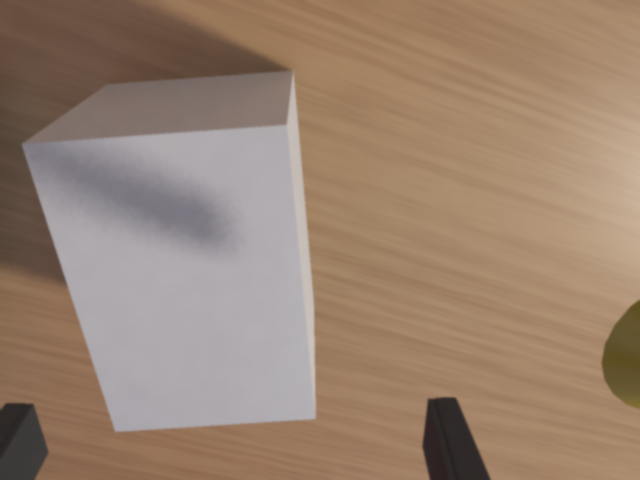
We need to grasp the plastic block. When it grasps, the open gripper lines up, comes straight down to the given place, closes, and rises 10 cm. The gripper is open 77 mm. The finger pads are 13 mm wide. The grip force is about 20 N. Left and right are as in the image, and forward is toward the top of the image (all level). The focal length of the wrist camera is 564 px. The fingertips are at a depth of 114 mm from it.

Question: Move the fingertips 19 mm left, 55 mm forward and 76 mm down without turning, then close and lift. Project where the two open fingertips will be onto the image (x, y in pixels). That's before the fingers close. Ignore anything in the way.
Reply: (43, 72) and (324, 71)

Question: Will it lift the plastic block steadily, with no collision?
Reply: No.

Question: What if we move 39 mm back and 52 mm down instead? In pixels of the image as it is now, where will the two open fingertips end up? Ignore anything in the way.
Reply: (139, 393) and (383, 389)

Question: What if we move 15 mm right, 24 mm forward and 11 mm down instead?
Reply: (110, 296) and (498, 292)
